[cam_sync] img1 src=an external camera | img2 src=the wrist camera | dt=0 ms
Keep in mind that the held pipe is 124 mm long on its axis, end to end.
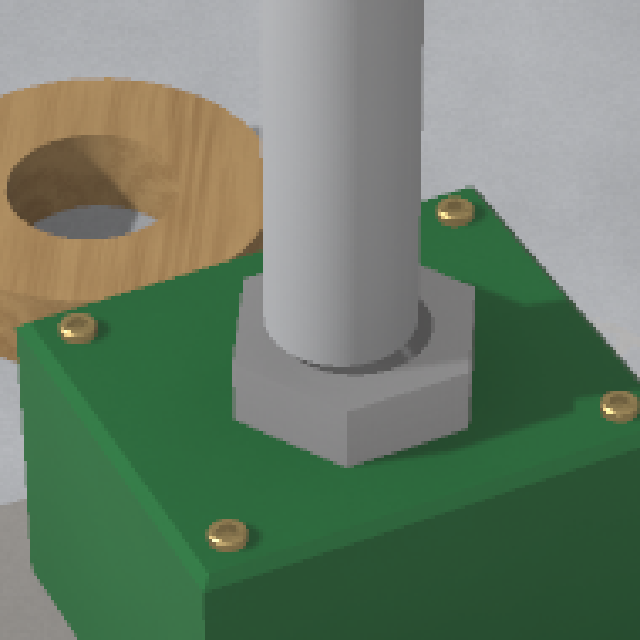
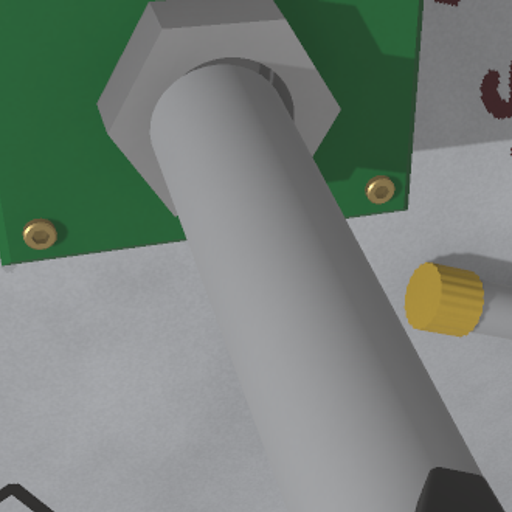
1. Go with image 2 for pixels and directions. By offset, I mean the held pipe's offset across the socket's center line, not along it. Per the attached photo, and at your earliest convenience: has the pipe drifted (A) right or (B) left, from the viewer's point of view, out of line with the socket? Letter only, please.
B

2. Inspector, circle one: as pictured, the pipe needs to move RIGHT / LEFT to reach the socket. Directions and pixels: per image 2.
Right

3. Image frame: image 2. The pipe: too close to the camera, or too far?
Too close

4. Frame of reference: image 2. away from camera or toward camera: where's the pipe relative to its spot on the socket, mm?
toward camera, 0.9 mm

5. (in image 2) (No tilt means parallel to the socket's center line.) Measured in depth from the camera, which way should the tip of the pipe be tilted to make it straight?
Away from the camera

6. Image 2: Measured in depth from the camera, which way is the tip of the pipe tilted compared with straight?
Toward the camera
